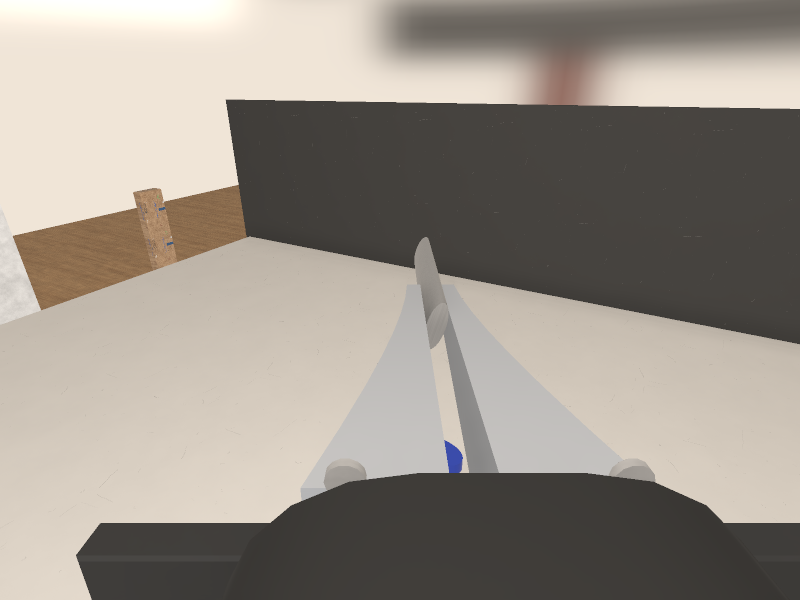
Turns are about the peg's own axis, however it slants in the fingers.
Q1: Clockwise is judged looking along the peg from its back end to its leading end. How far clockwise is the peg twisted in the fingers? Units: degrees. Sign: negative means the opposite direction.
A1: 17

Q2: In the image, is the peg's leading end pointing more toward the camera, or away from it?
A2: Away

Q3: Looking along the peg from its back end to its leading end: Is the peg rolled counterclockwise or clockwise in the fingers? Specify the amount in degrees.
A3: 17° clockwise

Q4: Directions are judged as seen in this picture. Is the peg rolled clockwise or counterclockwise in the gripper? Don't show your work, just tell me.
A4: Clockwise
